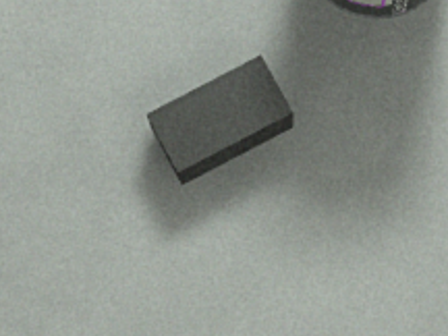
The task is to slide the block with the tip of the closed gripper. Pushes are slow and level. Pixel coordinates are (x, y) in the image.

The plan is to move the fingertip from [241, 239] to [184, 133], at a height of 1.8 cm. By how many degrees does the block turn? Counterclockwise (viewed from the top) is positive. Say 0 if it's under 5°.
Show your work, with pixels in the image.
In the image, it goes mostly up.
The center of mass is at [221, 120].
The push's line passes left of the center of mass.
Pushing up, left of the center of mass, turns it clockwise.
Answer: -44
